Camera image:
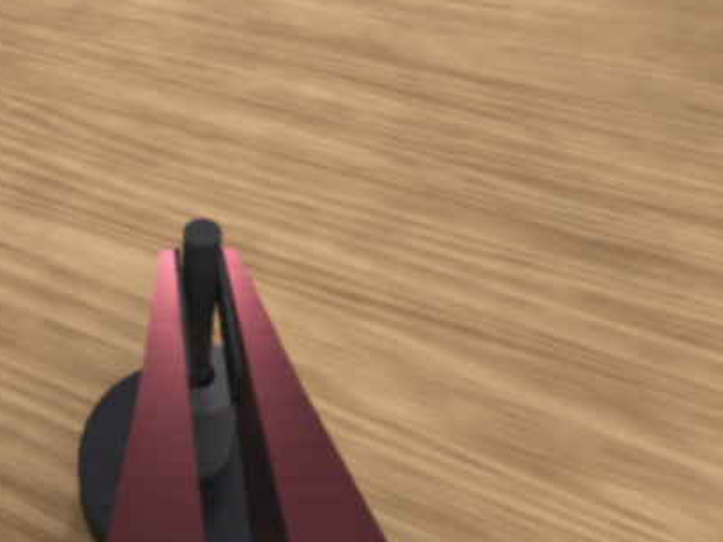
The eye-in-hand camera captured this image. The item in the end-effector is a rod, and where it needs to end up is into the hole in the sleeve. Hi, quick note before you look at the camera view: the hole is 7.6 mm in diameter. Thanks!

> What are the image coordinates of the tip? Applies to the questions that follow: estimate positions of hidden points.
(193, 368)

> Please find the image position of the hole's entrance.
(197, 373)

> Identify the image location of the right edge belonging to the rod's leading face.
(209, 371)

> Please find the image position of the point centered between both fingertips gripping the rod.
(196, 264)

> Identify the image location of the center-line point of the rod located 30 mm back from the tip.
(200, 270)

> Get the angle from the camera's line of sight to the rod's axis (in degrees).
34°

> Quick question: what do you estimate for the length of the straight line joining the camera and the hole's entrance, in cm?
14.9 cm

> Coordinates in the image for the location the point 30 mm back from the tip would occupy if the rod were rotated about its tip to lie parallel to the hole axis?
(205, 264)

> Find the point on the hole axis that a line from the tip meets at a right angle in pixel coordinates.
(198, 365)

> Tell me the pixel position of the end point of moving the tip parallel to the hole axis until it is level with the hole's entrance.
(192, 377)

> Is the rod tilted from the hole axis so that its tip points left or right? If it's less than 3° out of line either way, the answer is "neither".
neither

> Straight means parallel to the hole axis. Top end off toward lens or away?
toward

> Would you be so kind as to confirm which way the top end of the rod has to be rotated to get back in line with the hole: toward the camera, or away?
Away

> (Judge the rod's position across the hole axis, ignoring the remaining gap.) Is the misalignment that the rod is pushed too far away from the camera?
No

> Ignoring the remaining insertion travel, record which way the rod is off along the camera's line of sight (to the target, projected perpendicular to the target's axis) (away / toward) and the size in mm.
Toward, 1.2 mm

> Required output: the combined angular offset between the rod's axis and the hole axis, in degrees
4°
